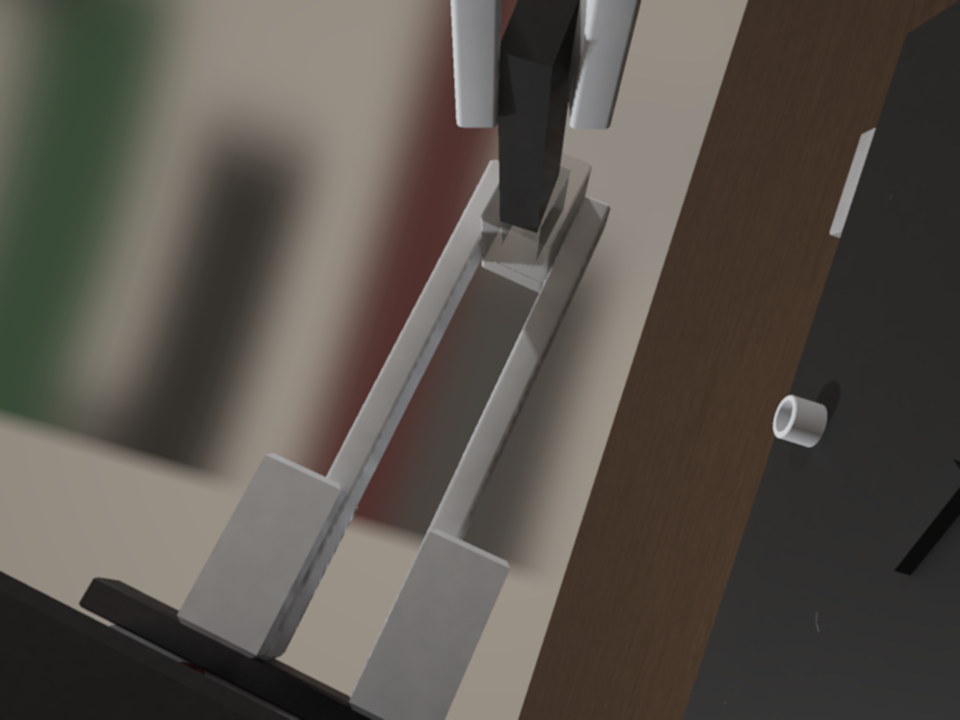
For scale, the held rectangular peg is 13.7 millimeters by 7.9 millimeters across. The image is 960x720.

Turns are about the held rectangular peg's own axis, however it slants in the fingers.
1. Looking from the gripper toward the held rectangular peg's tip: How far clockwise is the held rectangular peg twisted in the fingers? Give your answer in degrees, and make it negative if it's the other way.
19
